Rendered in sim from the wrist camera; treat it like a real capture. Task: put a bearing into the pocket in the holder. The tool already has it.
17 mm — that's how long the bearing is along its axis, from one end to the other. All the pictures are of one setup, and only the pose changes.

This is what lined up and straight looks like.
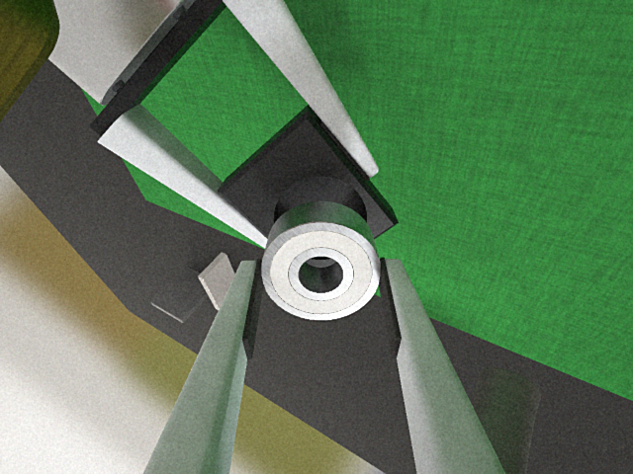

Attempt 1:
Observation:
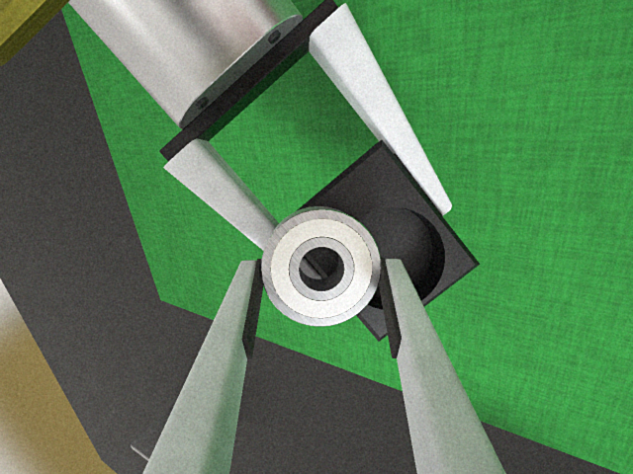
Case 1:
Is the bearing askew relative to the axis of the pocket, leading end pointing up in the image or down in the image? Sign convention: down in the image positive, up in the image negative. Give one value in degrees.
0
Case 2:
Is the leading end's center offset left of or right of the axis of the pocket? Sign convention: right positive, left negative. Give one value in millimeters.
-30
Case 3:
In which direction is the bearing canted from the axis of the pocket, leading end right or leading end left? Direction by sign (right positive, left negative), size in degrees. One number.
-4
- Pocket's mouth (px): (392,259)
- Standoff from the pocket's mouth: 3 mm

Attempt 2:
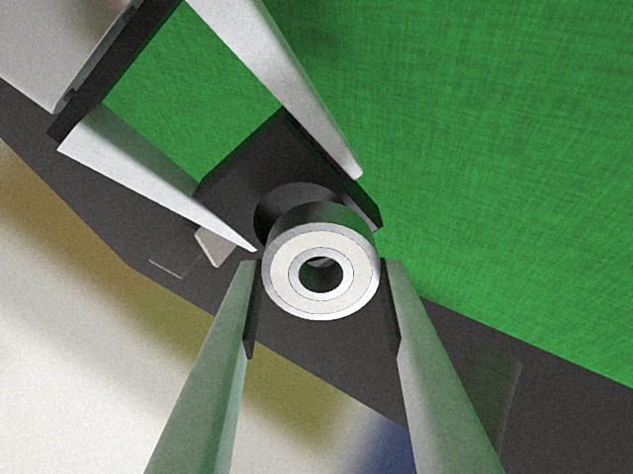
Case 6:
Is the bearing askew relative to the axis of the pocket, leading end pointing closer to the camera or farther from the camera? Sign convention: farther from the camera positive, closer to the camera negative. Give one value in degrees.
8
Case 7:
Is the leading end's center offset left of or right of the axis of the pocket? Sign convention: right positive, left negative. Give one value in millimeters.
8
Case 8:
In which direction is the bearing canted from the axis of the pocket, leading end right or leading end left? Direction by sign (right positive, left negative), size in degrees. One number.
1
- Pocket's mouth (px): (301,225)
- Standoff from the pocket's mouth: 20 mm

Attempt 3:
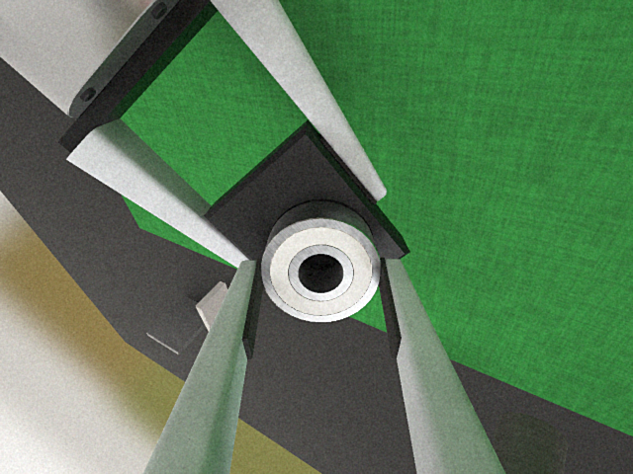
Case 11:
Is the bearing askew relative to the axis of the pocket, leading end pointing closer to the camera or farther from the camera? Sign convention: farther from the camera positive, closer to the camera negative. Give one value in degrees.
0
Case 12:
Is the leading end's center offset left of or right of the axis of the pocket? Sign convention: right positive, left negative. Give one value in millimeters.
0
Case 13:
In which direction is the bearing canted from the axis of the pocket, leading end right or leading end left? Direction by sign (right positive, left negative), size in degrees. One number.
0
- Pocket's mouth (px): (320,249)
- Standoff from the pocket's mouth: 3 mm

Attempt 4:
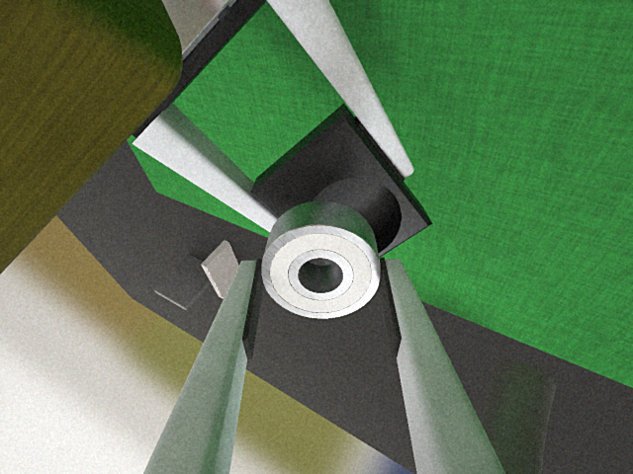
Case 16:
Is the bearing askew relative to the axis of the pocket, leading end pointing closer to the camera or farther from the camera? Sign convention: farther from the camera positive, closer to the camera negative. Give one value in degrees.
-1
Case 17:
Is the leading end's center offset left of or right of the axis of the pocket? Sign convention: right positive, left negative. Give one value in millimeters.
-15
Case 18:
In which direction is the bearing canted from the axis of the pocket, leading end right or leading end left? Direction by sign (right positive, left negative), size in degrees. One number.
2
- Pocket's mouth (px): (354,221)
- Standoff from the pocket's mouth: 25 mm

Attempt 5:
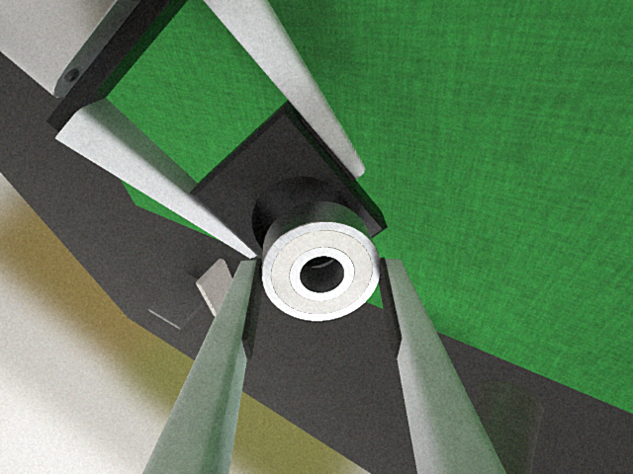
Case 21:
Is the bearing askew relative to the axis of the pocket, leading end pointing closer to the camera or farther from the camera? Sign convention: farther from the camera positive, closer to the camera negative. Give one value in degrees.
0
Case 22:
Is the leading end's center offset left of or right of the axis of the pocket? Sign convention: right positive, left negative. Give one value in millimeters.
7
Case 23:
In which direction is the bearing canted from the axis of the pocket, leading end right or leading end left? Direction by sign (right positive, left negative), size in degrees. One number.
-6
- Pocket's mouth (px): (302,225)
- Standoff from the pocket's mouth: 14 mm

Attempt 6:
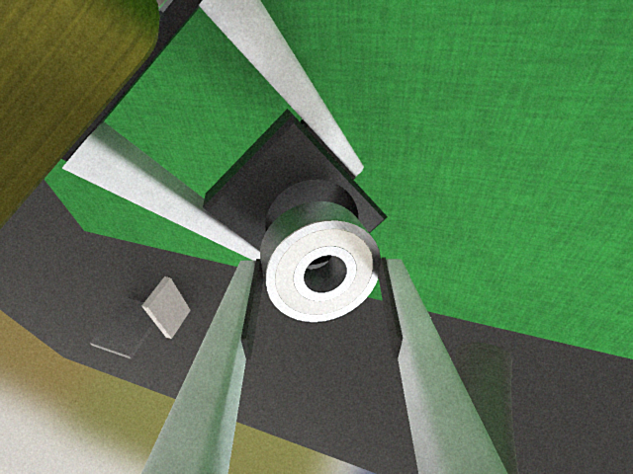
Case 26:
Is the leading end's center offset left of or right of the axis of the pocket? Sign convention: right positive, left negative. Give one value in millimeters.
-4
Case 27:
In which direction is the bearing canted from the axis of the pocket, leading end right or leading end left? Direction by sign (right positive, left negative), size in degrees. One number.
-3
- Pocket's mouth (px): (313,224)
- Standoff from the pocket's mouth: 23 mm

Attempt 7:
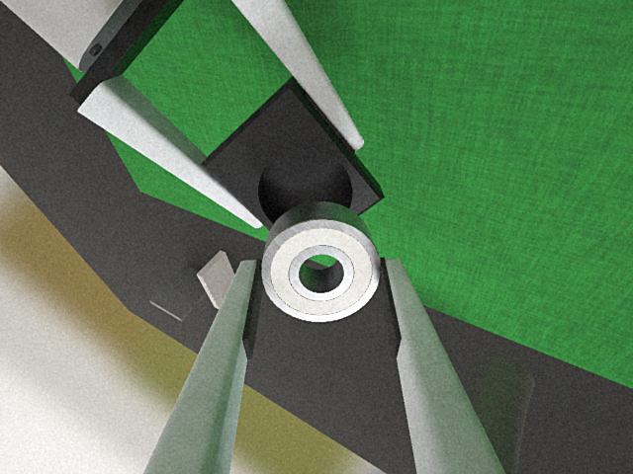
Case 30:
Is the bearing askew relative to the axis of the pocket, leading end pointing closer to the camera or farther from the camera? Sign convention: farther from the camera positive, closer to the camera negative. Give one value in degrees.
4
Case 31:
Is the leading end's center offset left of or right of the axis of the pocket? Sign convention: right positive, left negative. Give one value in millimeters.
7
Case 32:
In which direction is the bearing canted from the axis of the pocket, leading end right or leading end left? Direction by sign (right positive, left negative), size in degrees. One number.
-2
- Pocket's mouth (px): (305,194)
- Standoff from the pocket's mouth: 31 mm
